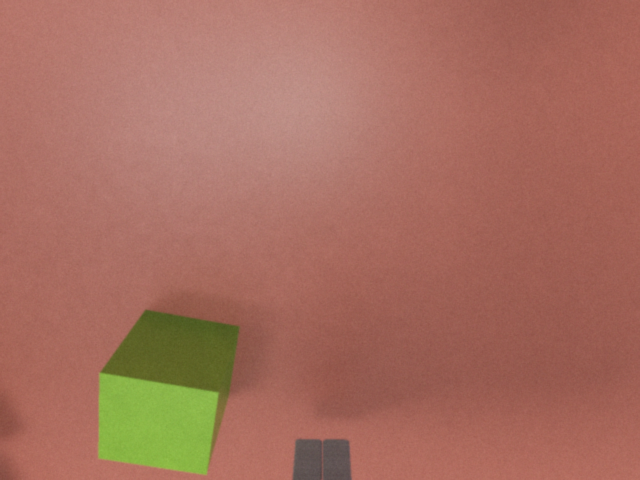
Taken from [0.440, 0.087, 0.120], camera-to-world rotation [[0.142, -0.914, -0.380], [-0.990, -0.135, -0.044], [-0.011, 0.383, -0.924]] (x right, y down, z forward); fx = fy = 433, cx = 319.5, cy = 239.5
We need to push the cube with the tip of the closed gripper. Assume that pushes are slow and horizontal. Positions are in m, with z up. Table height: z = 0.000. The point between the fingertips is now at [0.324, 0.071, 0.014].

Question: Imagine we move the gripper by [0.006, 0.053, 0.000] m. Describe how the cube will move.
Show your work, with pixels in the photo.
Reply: The push goes from [322, 447] to [160, 413].
In the photo, it goes mostly left.
The center of mass is at [174, 387].
The push's line passes below the center of mass.
Pushing left, below the center of mass, turns it clockwise.
Answer: It slides, and turns clockwise by about 55° (seen from above).
